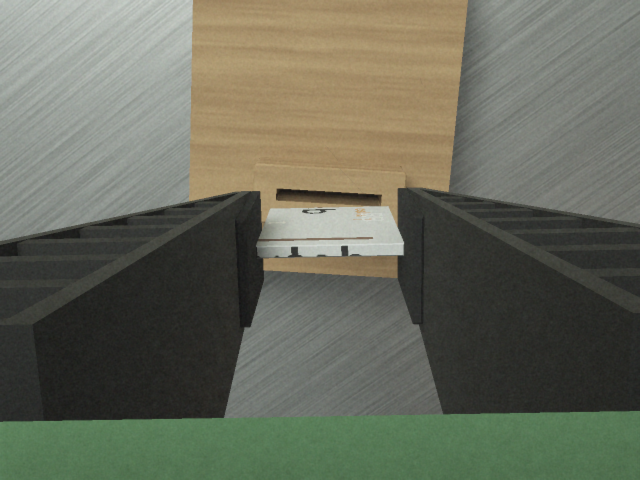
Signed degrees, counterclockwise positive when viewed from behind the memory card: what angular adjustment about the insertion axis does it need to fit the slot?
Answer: -5
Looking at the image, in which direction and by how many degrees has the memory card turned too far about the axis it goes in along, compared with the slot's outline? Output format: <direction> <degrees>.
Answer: counterclockwise 5
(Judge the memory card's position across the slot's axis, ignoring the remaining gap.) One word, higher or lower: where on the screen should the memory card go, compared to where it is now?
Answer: lower
